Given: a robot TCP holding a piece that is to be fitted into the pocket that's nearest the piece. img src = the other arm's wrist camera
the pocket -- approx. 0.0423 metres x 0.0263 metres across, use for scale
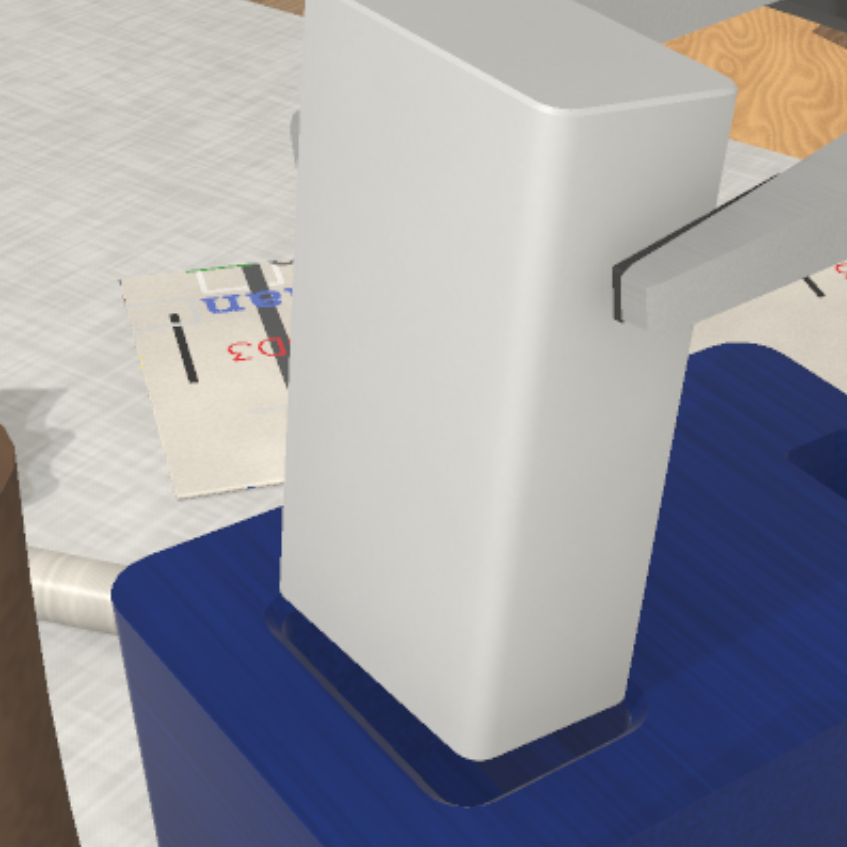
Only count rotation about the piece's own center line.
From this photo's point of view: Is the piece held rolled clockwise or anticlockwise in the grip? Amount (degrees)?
clockwise, 6 deg
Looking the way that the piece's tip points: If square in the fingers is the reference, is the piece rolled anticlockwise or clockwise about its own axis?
clockwise
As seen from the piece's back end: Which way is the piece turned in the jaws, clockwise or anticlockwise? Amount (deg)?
clockwise, 6 deg
